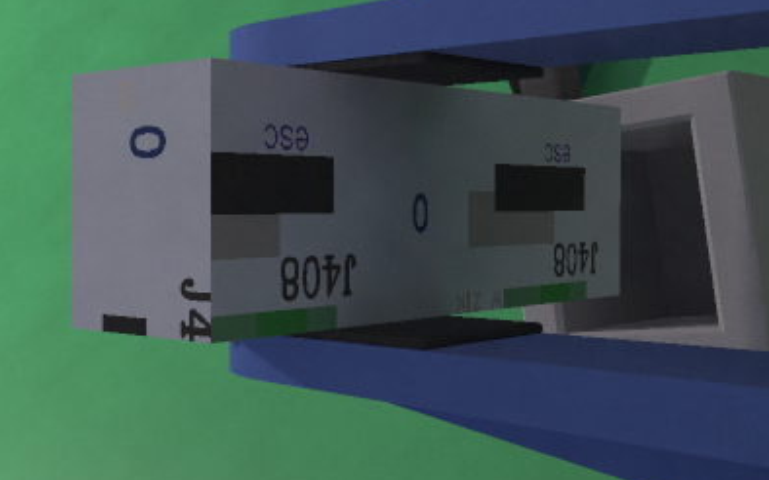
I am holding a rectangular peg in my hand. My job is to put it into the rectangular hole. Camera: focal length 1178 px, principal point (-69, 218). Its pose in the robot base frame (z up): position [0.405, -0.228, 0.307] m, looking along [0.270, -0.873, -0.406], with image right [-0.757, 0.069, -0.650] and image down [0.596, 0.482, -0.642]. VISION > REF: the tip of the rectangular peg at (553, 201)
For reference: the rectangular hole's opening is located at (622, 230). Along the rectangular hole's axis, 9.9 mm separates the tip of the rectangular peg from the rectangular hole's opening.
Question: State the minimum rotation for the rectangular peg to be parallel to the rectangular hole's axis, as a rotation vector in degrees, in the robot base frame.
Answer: [1, 1, -1]
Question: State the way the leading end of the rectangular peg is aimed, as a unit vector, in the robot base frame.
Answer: [-0.43, -0.50, -0.76]
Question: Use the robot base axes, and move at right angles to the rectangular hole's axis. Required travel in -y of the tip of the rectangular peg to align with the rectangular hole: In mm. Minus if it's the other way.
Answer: -6
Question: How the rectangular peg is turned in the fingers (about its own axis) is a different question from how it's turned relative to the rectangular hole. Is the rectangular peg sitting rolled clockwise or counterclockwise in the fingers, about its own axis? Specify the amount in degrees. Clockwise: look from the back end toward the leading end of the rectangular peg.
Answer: 0.0 degrees
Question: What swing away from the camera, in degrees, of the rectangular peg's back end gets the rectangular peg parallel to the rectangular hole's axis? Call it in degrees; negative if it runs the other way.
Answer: 1.0
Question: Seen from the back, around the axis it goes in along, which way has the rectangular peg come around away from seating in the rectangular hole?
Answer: Clockwise
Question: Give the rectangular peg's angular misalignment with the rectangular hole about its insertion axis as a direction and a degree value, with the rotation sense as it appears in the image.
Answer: clockwise 7.4 deg
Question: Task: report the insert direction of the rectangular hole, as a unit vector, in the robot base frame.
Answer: [-0.44, -0.48, -0.76]
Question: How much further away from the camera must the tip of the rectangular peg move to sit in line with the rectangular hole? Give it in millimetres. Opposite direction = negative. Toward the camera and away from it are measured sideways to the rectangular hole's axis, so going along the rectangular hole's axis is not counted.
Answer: -5
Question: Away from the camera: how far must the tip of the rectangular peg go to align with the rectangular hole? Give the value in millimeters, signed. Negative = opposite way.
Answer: -5
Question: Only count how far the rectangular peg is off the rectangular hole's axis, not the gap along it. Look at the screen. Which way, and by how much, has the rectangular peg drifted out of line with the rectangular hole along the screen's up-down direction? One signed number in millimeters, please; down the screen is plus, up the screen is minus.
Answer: -4 mm
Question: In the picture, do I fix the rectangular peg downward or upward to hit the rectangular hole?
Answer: Fix it downward in the picture.
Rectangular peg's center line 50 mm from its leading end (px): (354, 201)
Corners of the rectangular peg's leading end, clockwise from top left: (493, 115), (620, 107), (619, 294), (492, 288)
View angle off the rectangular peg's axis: 23.4 degrees
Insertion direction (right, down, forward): [0.79, -0.01, 0.61]
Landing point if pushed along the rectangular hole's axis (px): (585, 201)
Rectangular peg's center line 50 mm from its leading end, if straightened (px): (347, 202)
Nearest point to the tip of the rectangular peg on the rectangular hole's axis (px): (591, 232)
